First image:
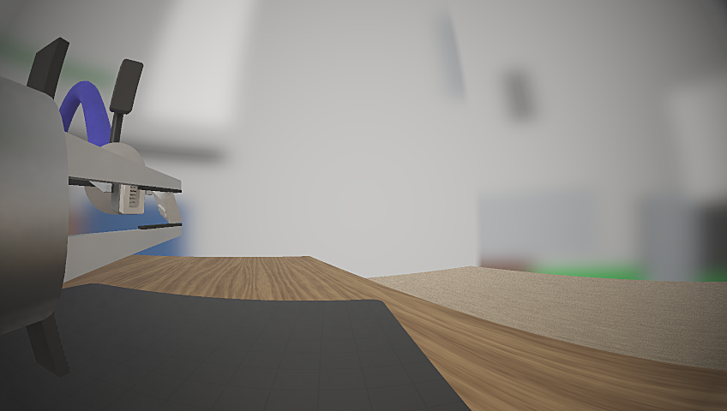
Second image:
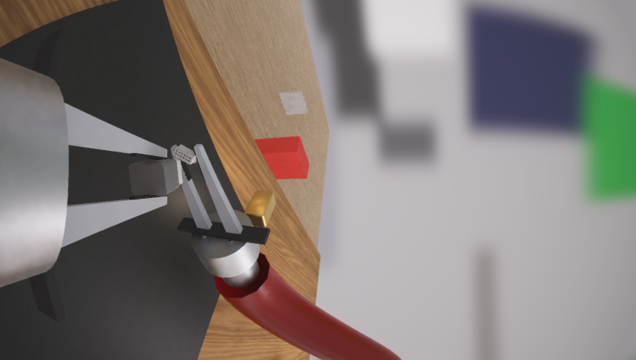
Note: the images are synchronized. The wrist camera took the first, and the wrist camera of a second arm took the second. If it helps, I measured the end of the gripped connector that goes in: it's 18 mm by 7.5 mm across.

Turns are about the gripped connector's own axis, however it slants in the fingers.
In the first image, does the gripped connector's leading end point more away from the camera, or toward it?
away
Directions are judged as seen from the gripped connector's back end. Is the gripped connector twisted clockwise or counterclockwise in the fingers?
counterclockwise
